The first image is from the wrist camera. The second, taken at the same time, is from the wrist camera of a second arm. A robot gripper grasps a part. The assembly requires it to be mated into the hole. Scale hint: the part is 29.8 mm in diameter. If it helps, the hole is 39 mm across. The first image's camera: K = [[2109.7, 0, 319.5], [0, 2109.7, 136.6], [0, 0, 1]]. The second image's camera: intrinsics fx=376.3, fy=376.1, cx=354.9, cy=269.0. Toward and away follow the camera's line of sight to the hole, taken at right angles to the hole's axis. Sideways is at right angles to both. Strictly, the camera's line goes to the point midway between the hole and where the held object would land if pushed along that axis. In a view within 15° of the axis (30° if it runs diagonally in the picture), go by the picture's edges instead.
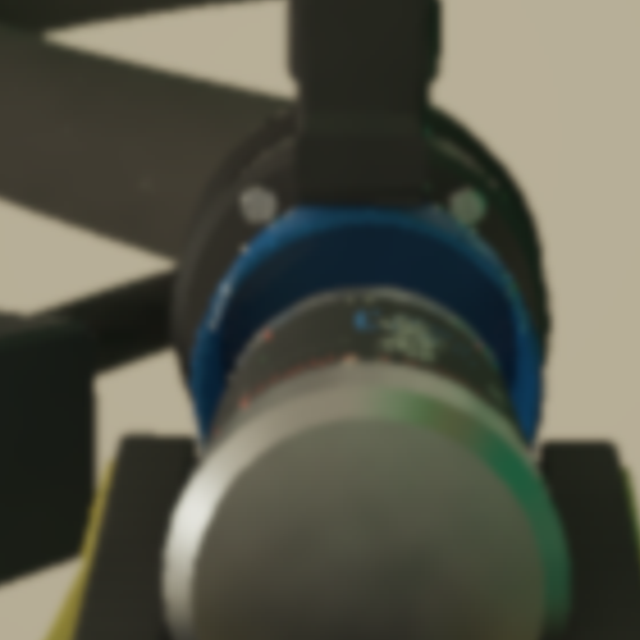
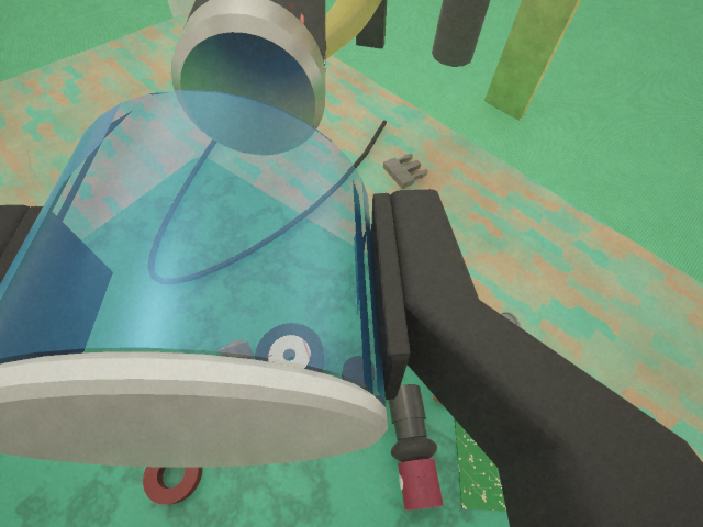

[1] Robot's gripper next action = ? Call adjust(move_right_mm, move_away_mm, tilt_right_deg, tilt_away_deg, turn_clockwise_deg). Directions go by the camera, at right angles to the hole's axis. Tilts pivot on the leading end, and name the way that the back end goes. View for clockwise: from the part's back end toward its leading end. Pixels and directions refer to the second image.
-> adjust(0.8, -0.3, 0, 0, 0)
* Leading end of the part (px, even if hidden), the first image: x=367, y=428
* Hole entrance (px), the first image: x=367, y=388
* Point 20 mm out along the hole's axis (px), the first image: x=367, y=419
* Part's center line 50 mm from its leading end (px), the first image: x=367, y=545
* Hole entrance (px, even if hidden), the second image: x=235, y=215
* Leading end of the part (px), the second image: x=250, y=101
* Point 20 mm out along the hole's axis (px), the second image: x=249, y=133
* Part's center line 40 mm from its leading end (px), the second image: x=267, y=10
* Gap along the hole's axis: 29.8 mm
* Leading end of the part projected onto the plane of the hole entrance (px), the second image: x=229, y=215
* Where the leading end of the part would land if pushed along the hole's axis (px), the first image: x=367, y=381
